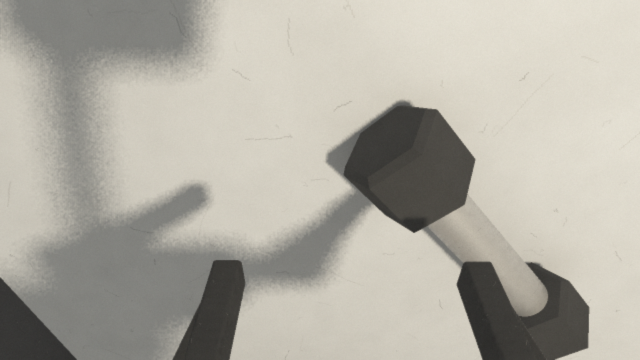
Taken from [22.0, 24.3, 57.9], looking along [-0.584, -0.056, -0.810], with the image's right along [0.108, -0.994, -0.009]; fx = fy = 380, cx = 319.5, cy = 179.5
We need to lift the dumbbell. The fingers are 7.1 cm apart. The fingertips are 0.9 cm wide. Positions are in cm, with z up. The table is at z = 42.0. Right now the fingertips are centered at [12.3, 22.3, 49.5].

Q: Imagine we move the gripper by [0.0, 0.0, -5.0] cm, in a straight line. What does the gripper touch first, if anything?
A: The dumbbell

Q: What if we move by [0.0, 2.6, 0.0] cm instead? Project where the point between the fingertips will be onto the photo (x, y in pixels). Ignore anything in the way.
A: [273, 266]

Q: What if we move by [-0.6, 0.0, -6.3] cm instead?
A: [341, 177]

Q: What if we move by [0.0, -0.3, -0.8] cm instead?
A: [357, 256]

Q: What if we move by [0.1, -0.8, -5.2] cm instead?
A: [363, 178]

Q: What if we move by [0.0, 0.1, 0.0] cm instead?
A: [347, 272]

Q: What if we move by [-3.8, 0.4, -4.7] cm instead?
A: [325, 248]

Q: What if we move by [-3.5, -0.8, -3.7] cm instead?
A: [352, 261]

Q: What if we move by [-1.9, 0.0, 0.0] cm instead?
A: [343, 307]
